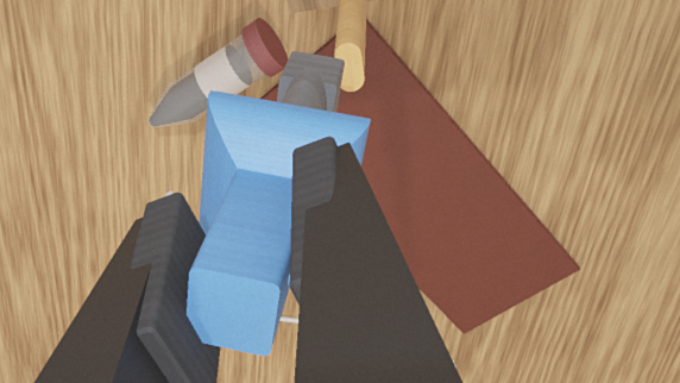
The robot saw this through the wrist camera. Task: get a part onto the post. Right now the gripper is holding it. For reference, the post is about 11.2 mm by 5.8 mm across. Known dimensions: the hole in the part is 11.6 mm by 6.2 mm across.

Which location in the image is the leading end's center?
[312, 92]
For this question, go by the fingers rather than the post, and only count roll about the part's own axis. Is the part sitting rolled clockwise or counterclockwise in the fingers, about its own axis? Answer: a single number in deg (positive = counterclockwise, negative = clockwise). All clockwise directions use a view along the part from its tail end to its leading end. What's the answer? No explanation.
-29.8
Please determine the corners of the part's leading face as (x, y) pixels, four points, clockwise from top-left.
[291, 49], [345, 59], [332, 132], [281, 123]
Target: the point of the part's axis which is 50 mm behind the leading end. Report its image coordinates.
[266, 217]
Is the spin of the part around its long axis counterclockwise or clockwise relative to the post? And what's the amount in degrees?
Clockwise, 16.5°
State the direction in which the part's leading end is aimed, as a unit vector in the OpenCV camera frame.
[0.23, -0.60, 0.76]
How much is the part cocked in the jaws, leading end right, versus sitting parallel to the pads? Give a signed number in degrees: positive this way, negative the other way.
8.0
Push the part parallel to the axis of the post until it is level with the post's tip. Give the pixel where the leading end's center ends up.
[315, 69]
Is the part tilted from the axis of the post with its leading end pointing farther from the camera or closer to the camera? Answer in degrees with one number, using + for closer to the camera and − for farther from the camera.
-0.5
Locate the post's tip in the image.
[349, 67]
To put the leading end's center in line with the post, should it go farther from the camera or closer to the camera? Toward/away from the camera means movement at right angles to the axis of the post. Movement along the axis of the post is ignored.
Closer
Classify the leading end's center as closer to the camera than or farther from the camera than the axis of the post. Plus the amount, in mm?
Farther, 1.0 mm
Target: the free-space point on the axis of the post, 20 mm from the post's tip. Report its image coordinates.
[346, 108]
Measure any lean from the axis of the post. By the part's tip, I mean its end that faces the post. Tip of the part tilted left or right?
Right
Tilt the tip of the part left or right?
Left
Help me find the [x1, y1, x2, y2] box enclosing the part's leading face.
[281, 49, 345, 132]
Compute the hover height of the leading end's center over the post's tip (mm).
11.5 mm
